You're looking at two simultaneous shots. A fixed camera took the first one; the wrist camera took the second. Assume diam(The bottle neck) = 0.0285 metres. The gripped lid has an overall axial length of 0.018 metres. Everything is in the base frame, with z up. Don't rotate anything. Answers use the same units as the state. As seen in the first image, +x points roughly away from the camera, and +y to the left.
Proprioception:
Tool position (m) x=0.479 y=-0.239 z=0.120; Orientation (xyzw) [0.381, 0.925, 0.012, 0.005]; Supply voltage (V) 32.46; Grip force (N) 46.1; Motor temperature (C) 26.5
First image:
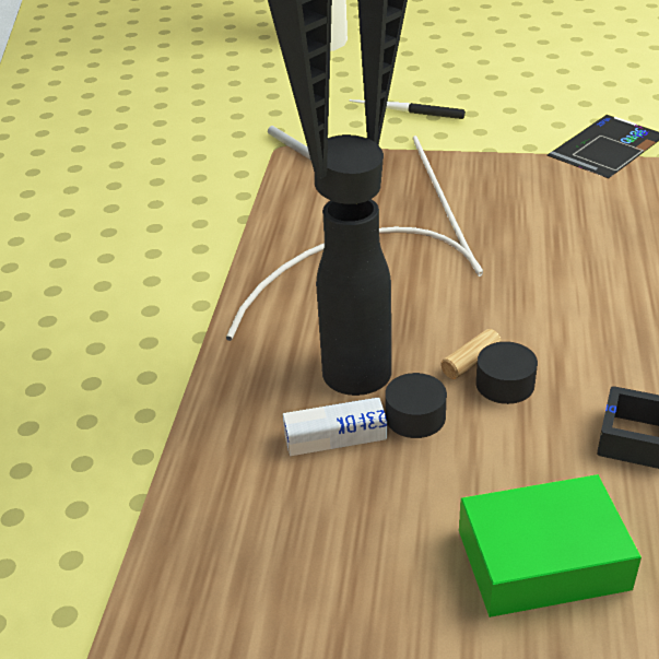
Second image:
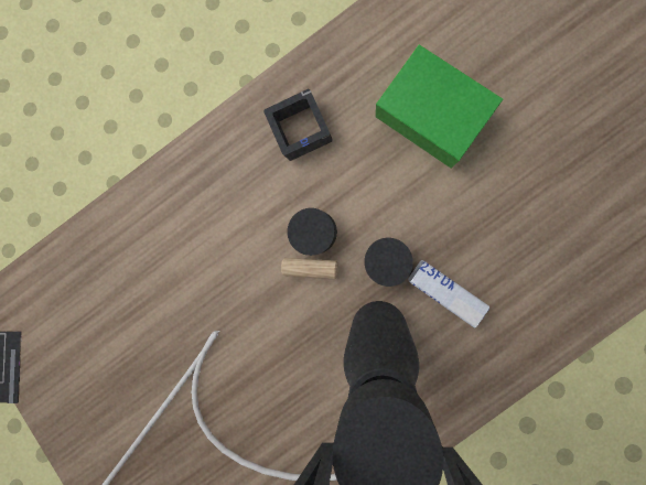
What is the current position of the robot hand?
x=0.479 y=-0.239 z=0.120
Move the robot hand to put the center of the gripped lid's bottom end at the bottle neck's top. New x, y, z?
x=0.478 y=-0.240 z=0.106
